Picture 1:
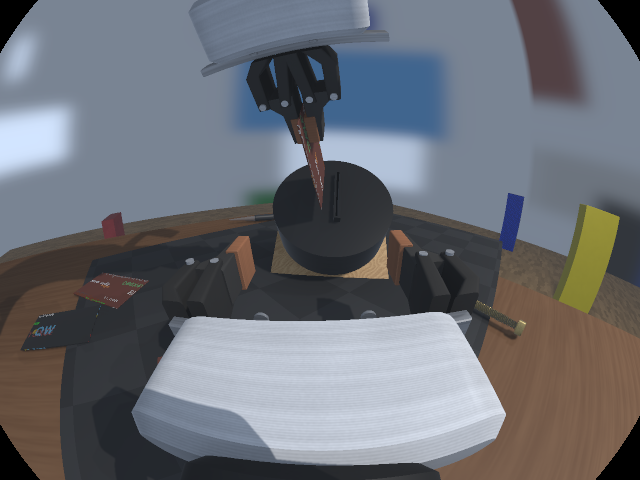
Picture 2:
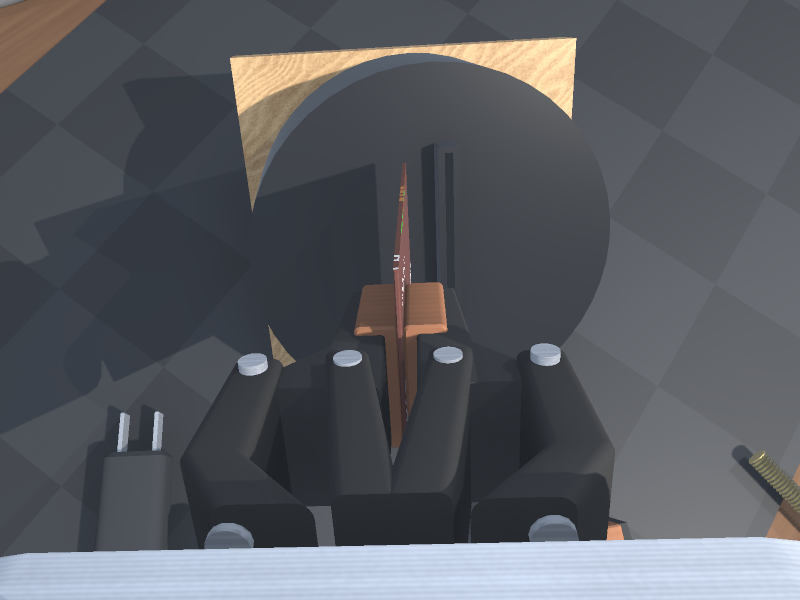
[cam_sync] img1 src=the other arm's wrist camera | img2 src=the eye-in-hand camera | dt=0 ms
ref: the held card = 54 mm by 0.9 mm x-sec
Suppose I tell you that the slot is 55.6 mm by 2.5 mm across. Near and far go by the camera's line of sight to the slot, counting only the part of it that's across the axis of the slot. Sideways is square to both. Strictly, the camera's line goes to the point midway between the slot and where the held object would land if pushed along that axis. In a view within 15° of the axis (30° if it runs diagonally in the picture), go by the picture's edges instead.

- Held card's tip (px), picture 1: (323, 187)
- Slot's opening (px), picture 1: (337, 192)
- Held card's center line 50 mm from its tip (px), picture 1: (312, 144)
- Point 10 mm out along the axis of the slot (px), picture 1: (338, 185)
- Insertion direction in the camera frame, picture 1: [0.03, 0.48, 0.87]
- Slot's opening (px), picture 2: (450, 242)
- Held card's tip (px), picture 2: (408, 252)
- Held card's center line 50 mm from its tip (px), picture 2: (406, 324)
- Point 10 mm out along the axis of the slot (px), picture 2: (457, 253)
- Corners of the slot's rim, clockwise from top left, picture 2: (444, 153), (453, 152), (455, 322), (447, 323)
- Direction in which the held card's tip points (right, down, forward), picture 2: [0.02, -0.40, 0.92]
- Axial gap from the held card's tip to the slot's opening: 5.9 mm
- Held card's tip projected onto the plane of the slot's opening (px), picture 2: (405, 246)
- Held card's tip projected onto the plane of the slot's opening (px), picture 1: (323, 191)
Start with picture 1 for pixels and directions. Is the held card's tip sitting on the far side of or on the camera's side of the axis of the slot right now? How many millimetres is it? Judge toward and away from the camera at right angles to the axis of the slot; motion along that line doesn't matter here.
Far side, 0.4 mm
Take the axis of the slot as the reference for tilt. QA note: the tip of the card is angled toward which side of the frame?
Right
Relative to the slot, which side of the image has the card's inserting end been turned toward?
Right
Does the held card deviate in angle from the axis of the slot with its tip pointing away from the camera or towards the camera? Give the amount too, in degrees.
Towards, 1°
